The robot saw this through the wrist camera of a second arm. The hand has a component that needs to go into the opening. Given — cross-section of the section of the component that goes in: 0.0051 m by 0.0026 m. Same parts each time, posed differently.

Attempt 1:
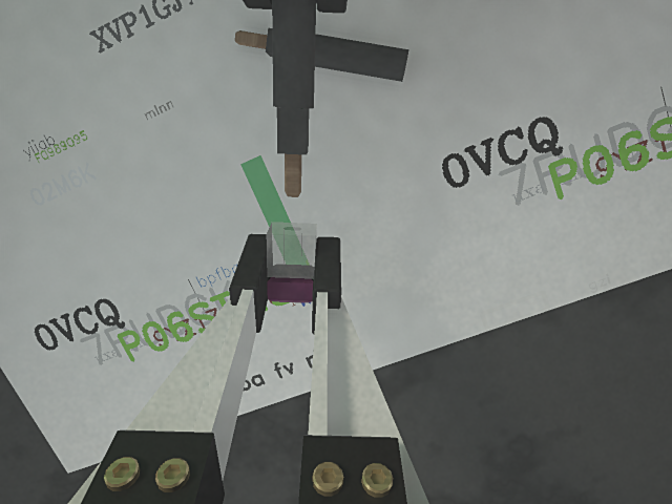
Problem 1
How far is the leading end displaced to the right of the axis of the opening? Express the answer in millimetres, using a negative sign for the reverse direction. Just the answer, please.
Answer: 0
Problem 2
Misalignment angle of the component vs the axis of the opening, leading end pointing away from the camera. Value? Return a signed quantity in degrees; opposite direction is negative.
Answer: 0.0
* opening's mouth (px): (292, 228)
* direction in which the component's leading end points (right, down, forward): [-0.04, 0.93, 0.37]

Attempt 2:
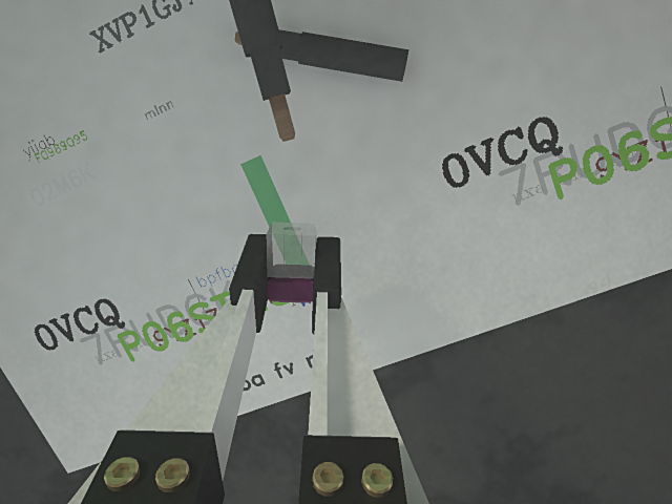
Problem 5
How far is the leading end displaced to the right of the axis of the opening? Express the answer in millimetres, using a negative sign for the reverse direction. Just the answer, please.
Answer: -1
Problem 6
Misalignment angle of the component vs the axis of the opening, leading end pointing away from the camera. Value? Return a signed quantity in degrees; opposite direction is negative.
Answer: -6.0
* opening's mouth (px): (292, 228)
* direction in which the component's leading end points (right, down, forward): [0.24, 0.93, 0.29]

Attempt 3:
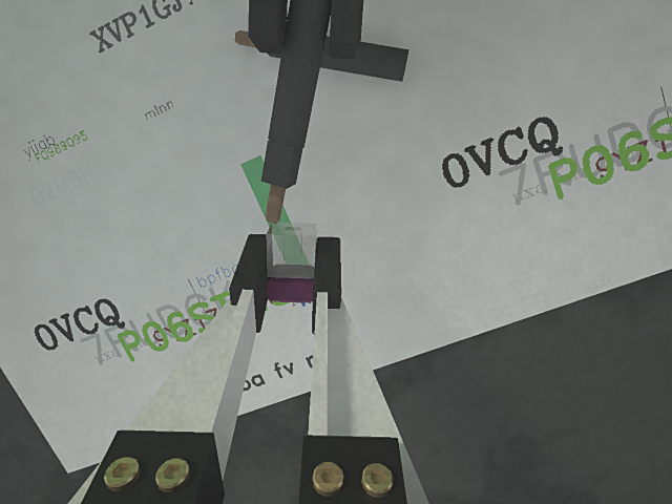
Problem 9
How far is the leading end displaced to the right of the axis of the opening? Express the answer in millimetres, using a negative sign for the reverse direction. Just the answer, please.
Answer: -7
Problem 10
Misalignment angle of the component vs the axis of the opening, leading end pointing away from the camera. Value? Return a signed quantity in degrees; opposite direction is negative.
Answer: 3.4
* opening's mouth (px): (292, 228)
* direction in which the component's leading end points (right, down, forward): [-0.23, 0.89, 0.39]

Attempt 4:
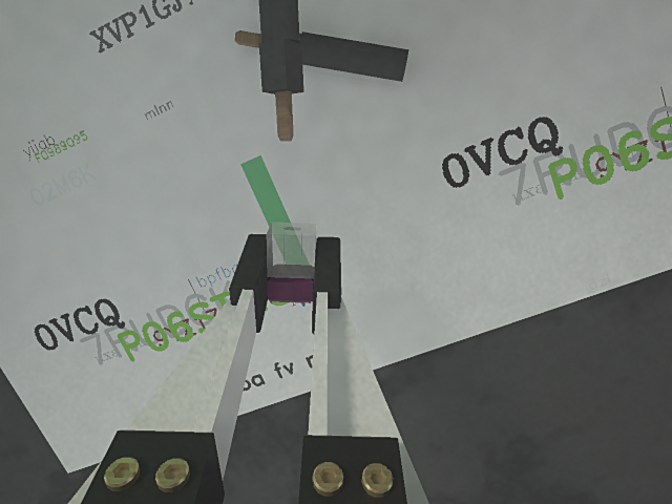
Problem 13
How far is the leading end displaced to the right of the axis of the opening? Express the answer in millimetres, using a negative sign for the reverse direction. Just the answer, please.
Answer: -2
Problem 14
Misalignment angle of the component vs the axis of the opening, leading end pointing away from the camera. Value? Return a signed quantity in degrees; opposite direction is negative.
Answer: -9.2
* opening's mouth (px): (292, 228)
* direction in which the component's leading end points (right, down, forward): [0.03, 0.97, 0.22]

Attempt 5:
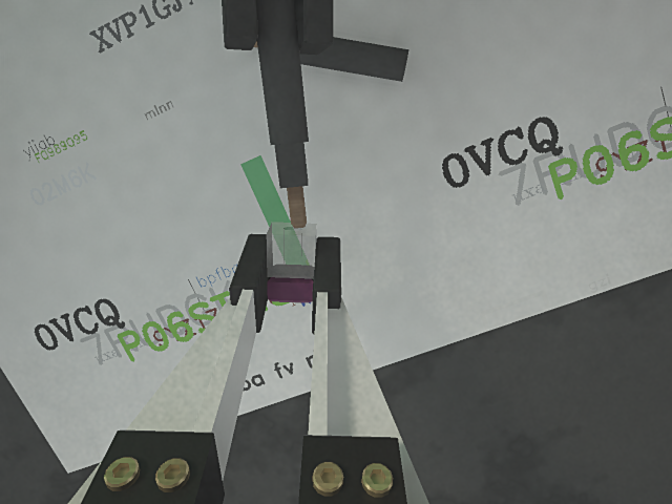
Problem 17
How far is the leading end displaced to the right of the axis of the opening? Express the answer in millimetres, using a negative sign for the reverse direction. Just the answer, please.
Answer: 2
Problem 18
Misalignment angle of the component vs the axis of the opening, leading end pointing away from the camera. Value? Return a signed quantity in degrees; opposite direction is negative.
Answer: -5.4
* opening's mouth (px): (292, 228)
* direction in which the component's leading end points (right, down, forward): [0.09, 0.95, 0.29]

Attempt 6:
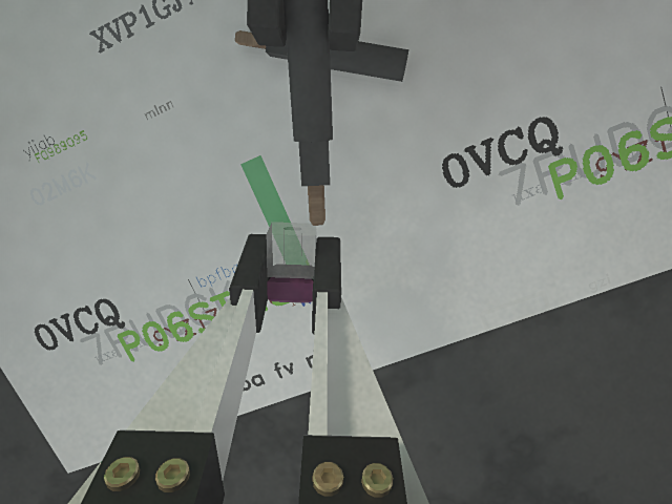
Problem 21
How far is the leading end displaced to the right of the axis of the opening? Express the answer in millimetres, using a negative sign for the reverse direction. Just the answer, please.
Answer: 8
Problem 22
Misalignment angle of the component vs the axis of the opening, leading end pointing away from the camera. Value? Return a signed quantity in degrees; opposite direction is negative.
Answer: 0.1
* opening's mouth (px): (292, 228)
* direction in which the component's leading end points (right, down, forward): [0.03, 0.93, 0.37]

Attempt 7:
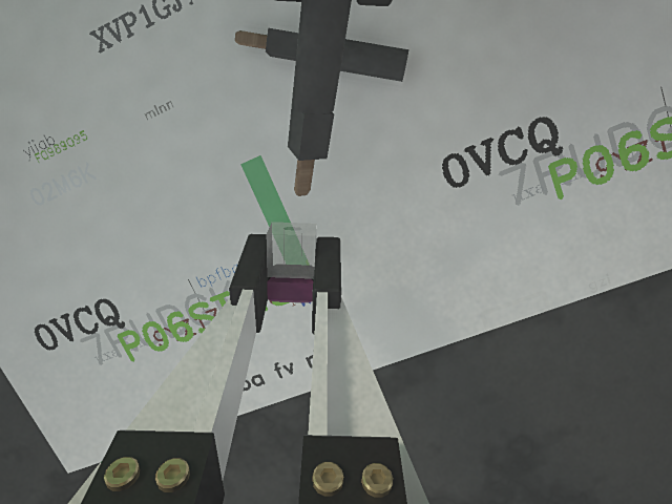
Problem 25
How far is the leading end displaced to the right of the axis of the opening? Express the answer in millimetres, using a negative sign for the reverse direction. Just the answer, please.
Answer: 3
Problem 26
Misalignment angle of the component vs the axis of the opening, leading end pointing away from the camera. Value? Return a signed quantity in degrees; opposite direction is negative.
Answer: 17.0
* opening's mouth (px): (292, 228)
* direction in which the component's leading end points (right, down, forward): [-0.16, 0.78, 0.61]

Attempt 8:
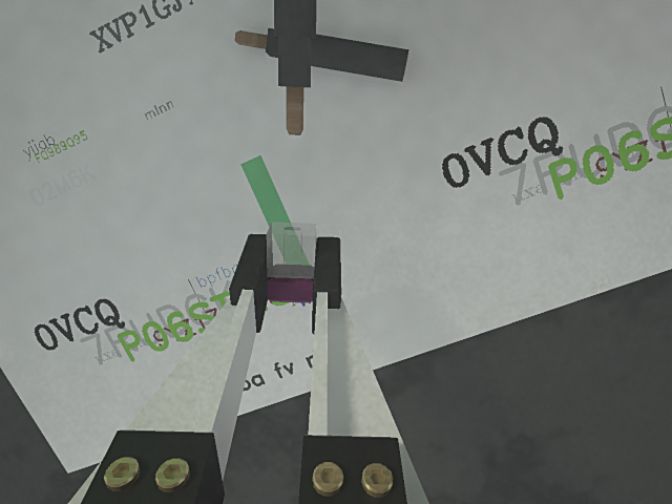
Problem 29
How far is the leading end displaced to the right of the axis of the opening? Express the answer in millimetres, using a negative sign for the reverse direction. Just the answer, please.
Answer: 0
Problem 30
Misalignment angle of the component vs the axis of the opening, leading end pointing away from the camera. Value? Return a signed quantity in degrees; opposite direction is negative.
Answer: -0.5
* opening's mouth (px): (292, 228)
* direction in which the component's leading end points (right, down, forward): [-0.04, 0.93, 0.36]
